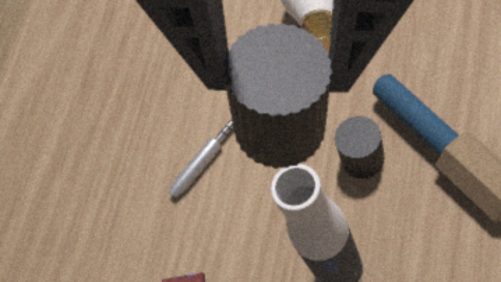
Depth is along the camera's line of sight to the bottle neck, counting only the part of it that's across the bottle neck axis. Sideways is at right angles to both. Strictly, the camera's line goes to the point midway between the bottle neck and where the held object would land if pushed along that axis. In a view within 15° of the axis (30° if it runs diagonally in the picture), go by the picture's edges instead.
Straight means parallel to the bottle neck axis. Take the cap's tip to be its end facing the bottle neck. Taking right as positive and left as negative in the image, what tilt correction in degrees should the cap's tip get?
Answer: 10.8°
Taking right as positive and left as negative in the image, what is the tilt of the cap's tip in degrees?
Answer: -10.8°
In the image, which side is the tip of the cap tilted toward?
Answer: Left
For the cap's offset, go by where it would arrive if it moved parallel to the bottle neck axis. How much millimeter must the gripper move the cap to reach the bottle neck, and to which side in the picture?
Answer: 3.4 mm to the left
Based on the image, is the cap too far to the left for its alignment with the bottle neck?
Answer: No
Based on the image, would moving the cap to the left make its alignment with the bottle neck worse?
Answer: No
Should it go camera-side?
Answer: No.
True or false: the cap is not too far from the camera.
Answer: True
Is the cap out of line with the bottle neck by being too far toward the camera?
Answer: Yes
